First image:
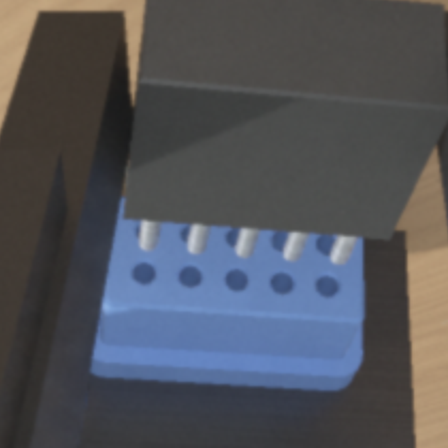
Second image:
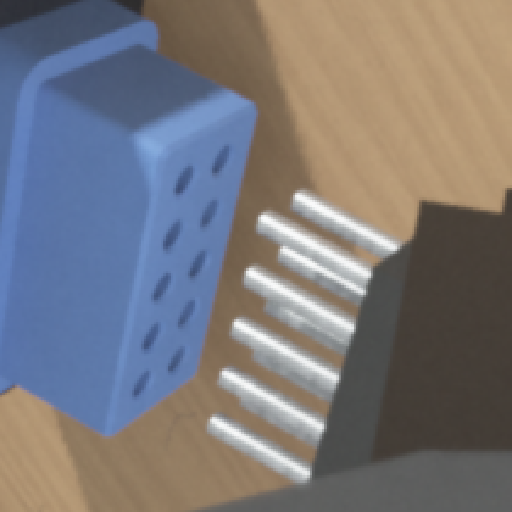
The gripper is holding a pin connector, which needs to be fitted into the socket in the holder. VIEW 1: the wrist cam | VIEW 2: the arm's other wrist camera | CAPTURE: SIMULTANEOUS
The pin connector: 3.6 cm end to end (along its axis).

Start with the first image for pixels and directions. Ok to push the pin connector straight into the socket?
Yes. It's lined up and straight, so guide it straight in.
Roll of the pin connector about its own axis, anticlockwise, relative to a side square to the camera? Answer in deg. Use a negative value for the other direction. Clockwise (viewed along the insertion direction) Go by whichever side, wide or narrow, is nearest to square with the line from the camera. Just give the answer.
13
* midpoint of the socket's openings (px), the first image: (237, 257)
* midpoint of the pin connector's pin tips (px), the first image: (245, 227)
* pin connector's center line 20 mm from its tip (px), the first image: (272, 133)
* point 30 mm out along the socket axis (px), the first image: (276, 118)
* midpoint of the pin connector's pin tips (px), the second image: (255, 314)
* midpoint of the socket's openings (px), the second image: (182, 276)
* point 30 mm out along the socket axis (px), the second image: (496, 448)
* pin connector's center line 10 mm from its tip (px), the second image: (358, 371)
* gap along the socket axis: 7.0 mm
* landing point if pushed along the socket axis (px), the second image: (184, 275)
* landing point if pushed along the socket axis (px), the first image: (237, 255)
